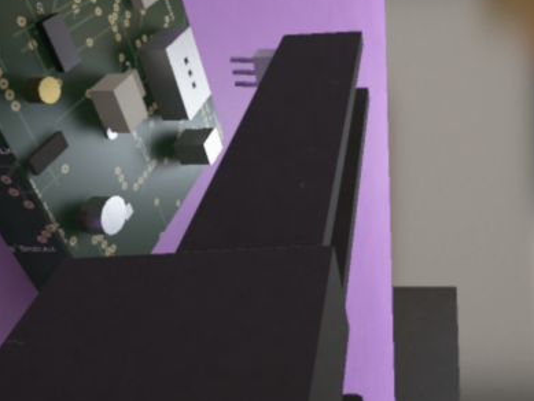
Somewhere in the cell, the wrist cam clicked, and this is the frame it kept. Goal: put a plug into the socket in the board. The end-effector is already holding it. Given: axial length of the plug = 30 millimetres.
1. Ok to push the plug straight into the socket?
No. Tilt the plug's back end 3° toward the top of the picture, pivoting on its tip. Then push it straight in.
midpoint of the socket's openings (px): (190, 73)
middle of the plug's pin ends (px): (233, 71)
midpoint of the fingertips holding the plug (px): (328, 66)
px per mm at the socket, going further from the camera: 2.0
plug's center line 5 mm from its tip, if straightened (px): (252, 71)
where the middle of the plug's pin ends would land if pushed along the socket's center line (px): (190, 72)
